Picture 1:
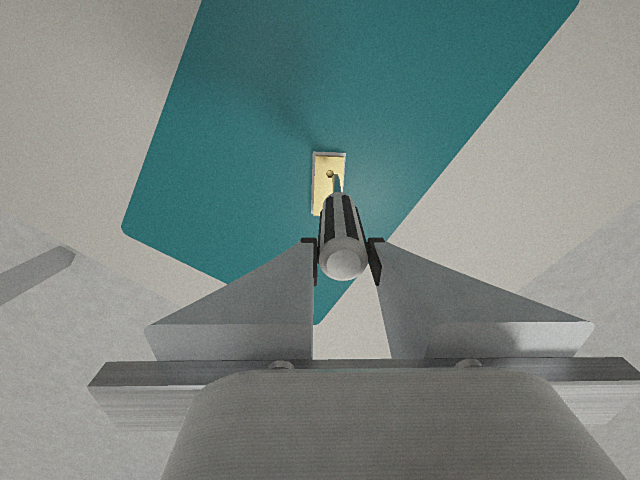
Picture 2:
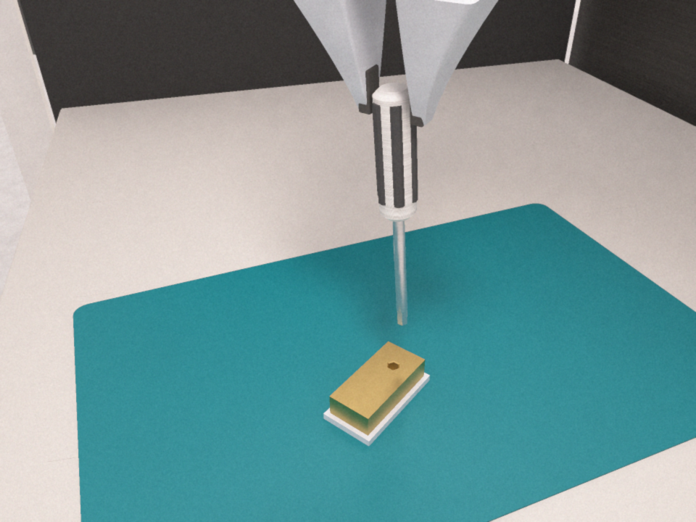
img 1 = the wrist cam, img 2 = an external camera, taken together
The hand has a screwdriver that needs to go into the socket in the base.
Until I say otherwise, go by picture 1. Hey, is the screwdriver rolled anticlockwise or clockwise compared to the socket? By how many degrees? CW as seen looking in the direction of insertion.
Can't tell exactly from this view: probably between 12° clockwise and 17° anticlockwise. I'd look again from closer, or from another side.

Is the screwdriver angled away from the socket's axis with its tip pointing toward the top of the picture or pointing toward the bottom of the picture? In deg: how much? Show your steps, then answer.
Tip at (335, 177)
50 mm back along its center line: (337, 195)
If it were straight, that would be at (341, 191)
The difference has a component of 4.1 px toward the bottom of the picture
At about 1.51 px/mm, that's 4.1 / 1.51 = 2.7 mm
Its back end leans asin(2.7 / 50) = 3° that way, so its tip points toward the top of the picture
=> 3° up

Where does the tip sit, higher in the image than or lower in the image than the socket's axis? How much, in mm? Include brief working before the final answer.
Tip at (335, 177), socket at (330, 174)
Gap along the axis ≈ 32.0 mm
Pushed straight in, it lands at (333, 170)
Its miss has a component of 3.3 px toward the top of the picture
Scale that way ≈ 1.08 px/mm
Offset = 3.3 / 1.08 = 3.1 mm
=> 3.1 mm higher

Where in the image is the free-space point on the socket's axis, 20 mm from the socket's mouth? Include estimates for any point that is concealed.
(331, 178)

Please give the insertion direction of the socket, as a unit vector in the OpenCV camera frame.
[-0.02, -0.41, 0.91]

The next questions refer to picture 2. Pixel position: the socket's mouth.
(393, 365)

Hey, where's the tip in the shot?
(402, 322)

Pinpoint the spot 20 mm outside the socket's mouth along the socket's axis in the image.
(394, 339)

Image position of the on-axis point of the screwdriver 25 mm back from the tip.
(401, 287)

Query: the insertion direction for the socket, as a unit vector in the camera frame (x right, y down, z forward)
[0.01, 0.83, 0.56]

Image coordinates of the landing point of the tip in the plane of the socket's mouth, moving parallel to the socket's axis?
(400, 364)

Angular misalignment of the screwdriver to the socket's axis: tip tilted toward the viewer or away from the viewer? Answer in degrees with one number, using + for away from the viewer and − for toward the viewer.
1
